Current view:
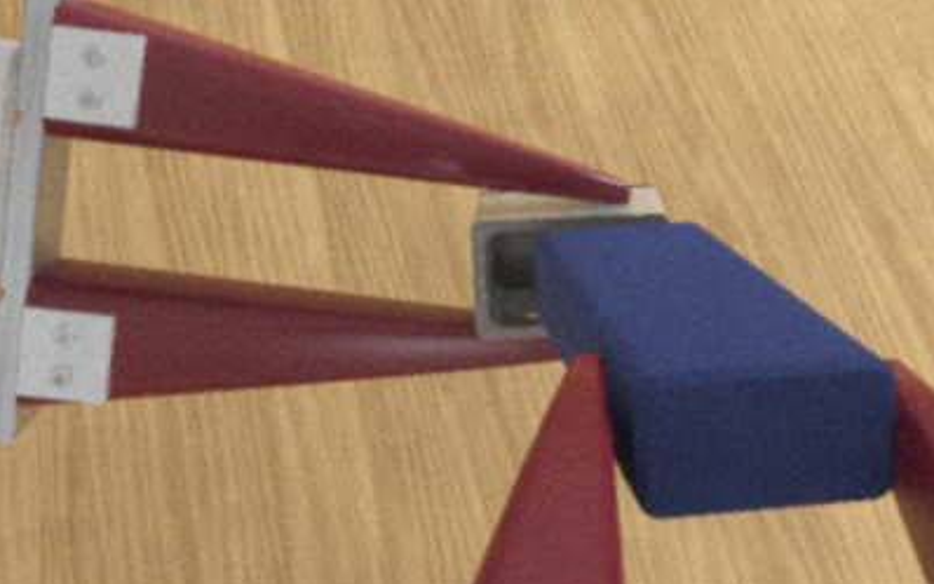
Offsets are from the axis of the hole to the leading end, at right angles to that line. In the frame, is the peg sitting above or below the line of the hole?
Above
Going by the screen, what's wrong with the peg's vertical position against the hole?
It's high
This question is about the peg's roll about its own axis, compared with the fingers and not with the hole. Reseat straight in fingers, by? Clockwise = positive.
+3°
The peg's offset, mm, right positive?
9.1 mm
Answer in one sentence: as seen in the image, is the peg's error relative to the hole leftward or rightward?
Its error is rightward.
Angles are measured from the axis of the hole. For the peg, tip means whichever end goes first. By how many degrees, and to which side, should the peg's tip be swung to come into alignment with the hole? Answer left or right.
8 degrees, right
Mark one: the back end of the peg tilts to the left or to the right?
right
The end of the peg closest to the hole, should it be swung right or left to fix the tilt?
It should be swung right.
